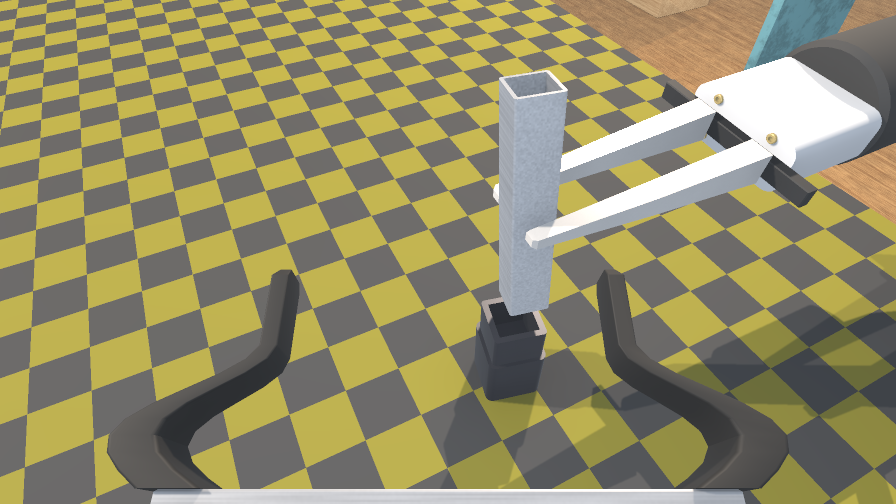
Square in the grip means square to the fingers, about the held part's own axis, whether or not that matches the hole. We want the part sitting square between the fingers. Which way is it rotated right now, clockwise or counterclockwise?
Right now it's rotated clockwise, by 12.5°.
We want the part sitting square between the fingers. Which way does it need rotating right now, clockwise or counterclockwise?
It needs rotating counterclockwise, by 12.5°.
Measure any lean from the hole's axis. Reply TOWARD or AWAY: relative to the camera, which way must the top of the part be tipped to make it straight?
TOWARD
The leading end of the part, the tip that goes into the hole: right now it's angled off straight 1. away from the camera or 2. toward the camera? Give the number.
2
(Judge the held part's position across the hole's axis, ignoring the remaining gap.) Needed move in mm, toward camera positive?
3 mm
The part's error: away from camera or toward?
Away from the camera.
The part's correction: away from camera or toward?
Toward the camera.
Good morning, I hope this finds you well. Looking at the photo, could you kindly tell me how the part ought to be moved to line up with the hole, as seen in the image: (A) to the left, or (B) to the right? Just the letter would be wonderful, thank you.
A
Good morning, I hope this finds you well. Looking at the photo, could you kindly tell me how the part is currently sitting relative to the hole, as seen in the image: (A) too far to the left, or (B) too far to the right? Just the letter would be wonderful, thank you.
B
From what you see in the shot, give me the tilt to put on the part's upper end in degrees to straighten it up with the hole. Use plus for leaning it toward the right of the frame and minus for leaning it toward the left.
4.4°
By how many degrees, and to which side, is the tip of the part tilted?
4.4° to the right
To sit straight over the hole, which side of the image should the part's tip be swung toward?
Left
